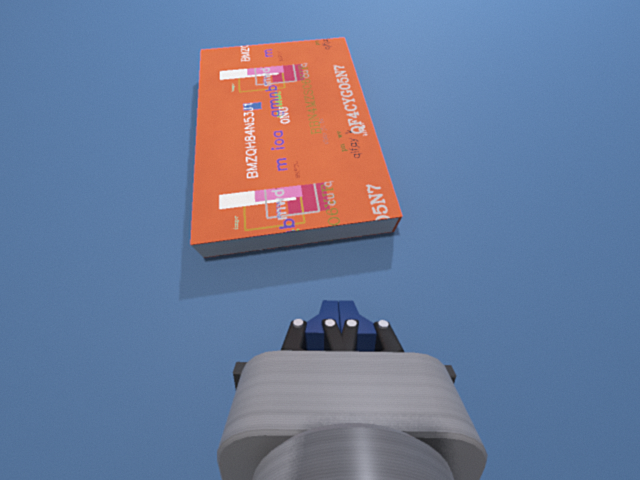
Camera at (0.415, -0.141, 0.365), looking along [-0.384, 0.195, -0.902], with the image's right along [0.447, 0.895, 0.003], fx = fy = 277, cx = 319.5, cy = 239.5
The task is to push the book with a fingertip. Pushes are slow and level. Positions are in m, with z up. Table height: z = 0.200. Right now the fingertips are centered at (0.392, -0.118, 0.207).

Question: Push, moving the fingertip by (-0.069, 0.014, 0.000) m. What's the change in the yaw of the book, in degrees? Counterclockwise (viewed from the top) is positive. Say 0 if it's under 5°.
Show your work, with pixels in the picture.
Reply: The push goes from (337, 311) to (307, 207).
In the picture, it goes mostly up.
The center of mass is at (285, 129).
The push's line passes through the center of mass.
Pushing up, through the center of mass, slides it with almost no turn.
Answer: 0
